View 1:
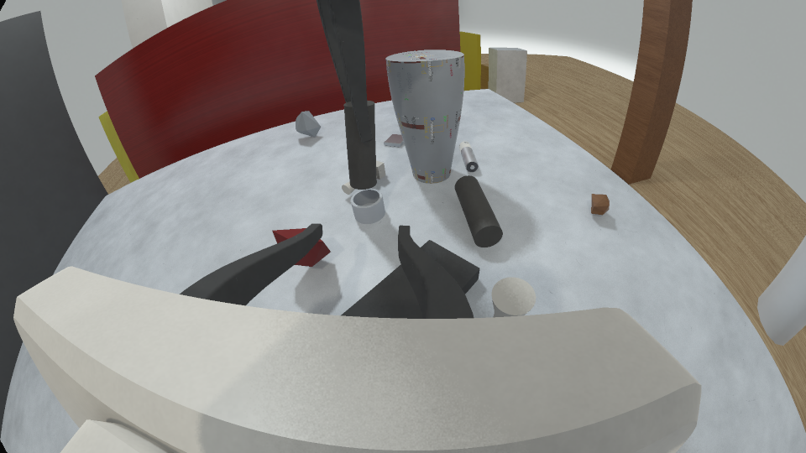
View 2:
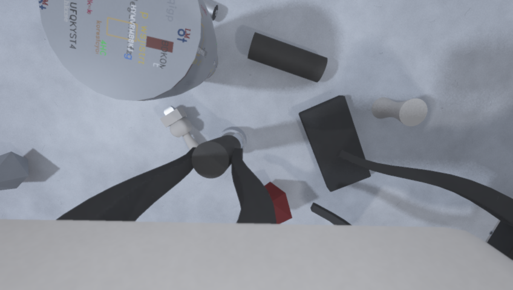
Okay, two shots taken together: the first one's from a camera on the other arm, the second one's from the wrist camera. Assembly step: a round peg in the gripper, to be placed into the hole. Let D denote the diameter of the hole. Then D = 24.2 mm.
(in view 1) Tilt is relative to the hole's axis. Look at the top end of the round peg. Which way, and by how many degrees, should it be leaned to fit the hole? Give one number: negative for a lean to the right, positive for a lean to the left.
+7°

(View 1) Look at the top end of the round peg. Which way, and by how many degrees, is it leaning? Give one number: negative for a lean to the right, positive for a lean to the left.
-7°
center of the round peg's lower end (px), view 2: (228, 147)
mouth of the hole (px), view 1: (366, 197)
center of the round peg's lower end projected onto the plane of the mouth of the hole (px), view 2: (230, 143)
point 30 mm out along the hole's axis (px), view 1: (360, 169)
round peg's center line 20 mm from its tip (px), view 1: (362, 161)
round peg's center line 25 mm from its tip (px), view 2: (223, 150)
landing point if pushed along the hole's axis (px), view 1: (366, 197)
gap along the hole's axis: 15 mm
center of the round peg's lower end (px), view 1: (363, 182)
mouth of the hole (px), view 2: (231, 144)
